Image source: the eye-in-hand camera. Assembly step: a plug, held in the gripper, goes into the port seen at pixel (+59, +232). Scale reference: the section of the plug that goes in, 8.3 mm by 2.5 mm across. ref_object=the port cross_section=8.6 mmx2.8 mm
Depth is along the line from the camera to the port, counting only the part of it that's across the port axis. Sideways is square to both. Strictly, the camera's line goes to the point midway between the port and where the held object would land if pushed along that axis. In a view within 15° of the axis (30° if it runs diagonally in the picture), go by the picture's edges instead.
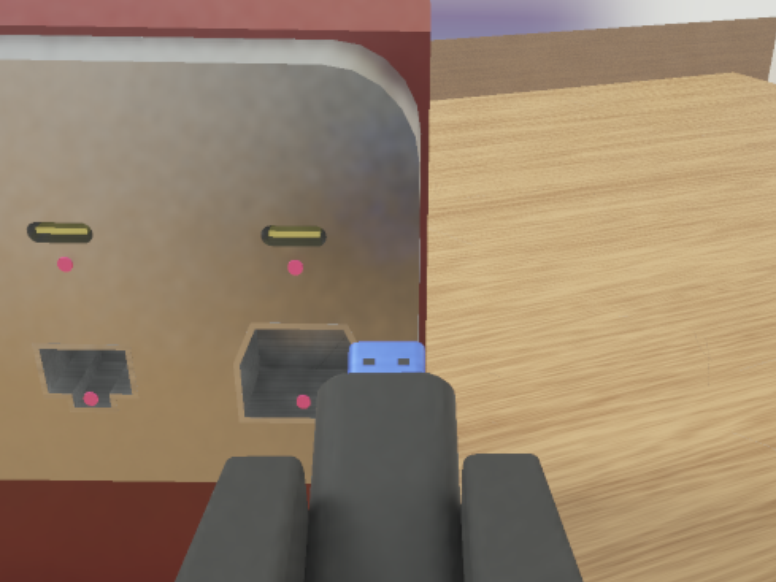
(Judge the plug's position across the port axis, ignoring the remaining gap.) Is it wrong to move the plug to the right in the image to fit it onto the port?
Yes
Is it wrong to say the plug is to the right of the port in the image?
No
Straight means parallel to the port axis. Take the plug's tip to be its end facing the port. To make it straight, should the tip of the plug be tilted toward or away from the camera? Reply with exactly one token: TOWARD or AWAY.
AWAY
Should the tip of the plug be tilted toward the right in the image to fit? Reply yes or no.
yes
